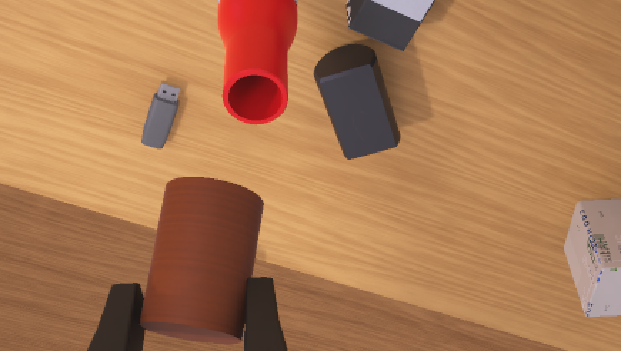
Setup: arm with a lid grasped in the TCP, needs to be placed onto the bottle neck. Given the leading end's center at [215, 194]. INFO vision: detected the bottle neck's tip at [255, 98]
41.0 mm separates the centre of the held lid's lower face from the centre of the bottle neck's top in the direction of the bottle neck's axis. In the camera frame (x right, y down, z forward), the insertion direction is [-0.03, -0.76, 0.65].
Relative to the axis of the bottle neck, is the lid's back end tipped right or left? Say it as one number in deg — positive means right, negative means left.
-6
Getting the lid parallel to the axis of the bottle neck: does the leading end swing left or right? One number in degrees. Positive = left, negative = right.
+6
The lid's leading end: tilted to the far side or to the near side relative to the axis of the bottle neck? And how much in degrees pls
30° to the near side
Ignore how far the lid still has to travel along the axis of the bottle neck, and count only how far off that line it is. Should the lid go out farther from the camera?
Yes
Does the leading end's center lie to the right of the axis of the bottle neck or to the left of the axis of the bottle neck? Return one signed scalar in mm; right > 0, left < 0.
-7.7
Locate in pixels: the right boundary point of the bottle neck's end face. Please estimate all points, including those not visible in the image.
[288, 100]
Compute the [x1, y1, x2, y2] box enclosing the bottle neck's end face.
[222, 69, 288, 125]
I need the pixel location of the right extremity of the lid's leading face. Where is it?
[264, 203]
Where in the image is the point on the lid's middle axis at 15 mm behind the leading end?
[202, 266]
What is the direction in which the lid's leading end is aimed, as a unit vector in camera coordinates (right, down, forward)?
[0.14, -0.97, 0.20]
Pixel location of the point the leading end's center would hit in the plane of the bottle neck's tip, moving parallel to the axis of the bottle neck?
[223, 77]
